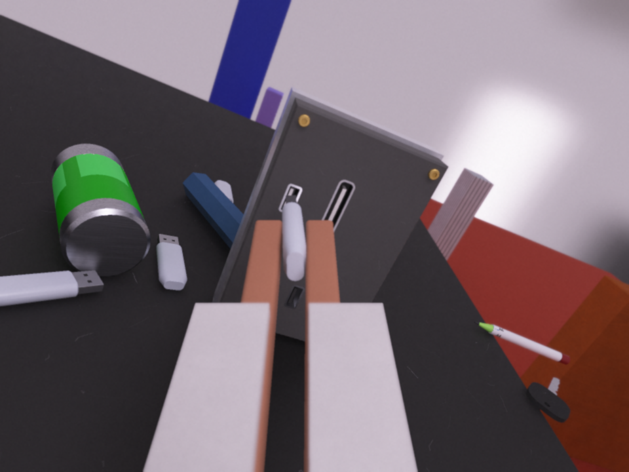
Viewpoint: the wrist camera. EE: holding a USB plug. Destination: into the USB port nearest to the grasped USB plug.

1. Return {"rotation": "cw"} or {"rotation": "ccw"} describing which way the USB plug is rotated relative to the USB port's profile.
{"rotation": "ccw"}
